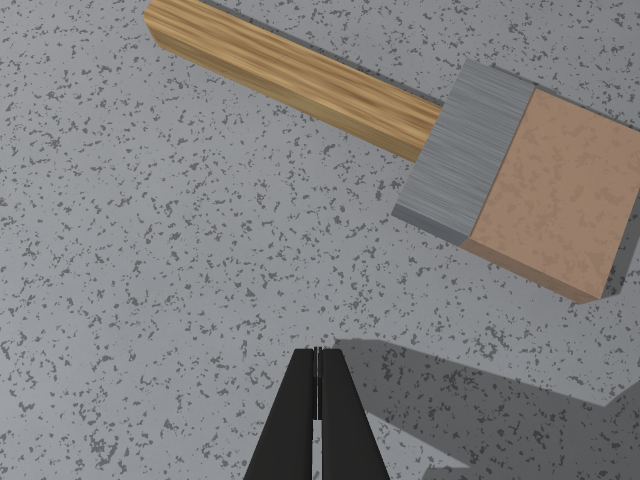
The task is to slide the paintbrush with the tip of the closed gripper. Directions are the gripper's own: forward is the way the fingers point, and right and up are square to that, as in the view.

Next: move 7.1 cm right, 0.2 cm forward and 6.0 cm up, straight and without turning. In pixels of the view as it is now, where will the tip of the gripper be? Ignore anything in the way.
[575, 174]

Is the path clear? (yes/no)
yes

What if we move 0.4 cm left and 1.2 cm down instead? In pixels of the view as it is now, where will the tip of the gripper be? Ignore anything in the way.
[303, 401]

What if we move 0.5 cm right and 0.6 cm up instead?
[333, 350]
